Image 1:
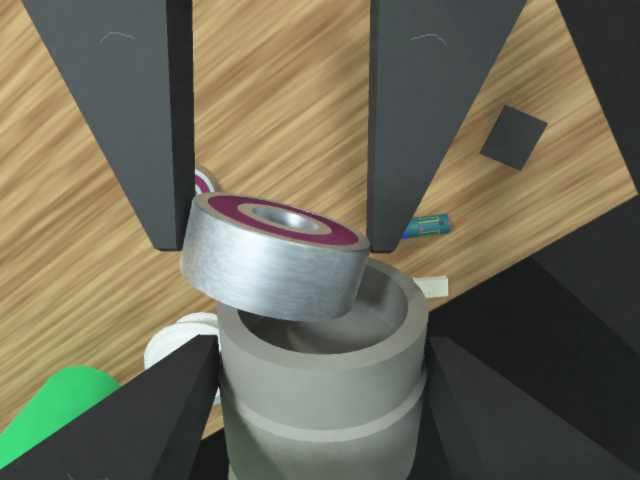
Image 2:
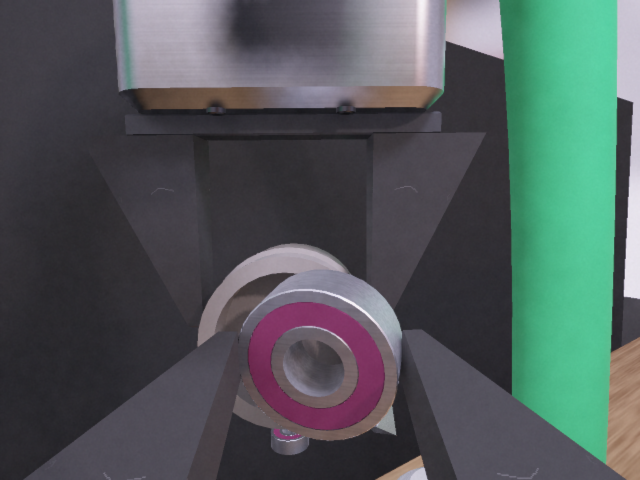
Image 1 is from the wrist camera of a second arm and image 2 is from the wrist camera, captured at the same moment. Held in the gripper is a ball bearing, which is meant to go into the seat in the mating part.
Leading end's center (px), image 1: (269, 279)
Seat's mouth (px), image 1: (322, 297)
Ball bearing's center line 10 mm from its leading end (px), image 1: (280, 236)
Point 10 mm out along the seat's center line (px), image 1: (322, 259)
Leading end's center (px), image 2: (328, 339)
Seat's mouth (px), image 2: (285, 343)
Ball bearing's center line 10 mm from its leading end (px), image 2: (318, 359)
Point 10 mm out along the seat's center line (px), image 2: (281, 354)
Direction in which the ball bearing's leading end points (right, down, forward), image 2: [0.26, -0.24, 0.94]
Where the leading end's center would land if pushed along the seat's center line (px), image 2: (327, 333)
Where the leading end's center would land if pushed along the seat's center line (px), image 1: (270, 303)

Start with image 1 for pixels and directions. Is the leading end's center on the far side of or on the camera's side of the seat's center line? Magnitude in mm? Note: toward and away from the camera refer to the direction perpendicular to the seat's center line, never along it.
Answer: Camera's side, 2.0 mm

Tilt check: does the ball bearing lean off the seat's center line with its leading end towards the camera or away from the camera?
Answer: Towards

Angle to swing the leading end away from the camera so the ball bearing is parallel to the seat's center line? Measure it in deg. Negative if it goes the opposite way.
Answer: +11

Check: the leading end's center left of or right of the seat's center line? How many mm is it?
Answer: Left, 11.9 mm

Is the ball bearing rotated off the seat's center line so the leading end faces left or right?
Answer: Left

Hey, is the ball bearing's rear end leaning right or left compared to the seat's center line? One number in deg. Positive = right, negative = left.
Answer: +16

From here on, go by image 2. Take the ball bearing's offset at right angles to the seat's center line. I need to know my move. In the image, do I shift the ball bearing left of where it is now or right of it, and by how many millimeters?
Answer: Left of it, 11.3 mm

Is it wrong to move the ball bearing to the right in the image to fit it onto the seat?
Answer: Yes
